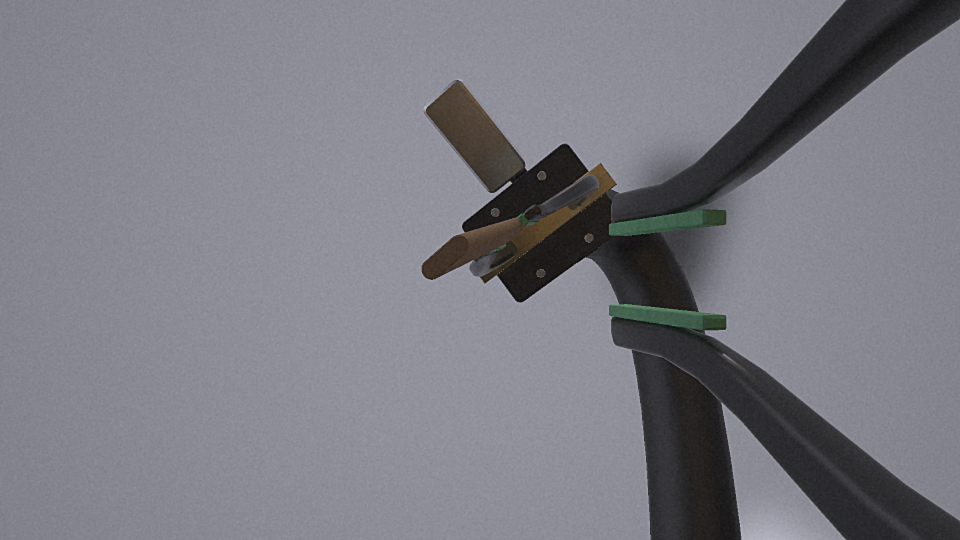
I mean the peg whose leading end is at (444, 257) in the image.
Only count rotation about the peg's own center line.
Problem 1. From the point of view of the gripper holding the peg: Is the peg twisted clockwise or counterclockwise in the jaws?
Clockwise
